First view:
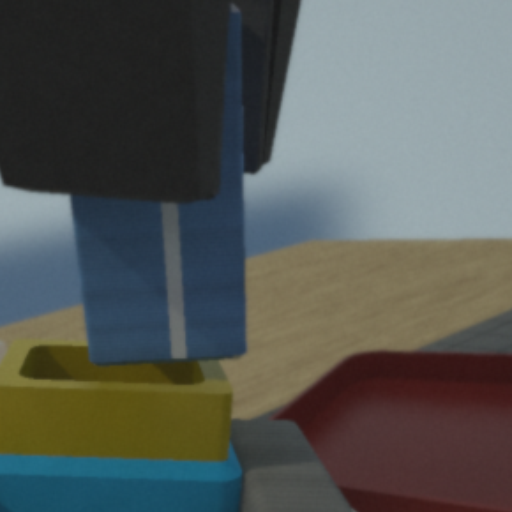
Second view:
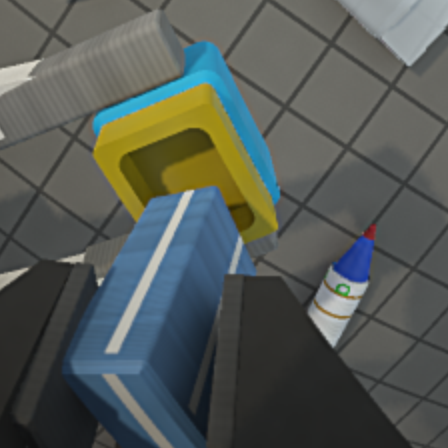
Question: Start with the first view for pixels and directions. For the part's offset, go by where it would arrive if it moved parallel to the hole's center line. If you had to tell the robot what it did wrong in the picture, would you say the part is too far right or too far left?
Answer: I'd say it's too far right.
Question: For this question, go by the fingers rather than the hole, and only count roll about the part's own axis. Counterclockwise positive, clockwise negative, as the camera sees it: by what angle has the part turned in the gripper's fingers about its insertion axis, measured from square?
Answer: 19°
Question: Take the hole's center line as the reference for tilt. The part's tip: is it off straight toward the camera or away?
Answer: Away, by 12°.
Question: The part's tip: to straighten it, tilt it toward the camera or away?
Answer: Toward, by 12°.
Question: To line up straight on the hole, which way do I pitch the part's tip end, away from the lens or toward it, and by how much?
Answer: Toward the lens, 12°
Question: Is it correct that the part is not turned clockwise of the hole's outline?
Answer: No
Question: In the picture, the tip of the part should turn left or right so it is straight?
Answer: left
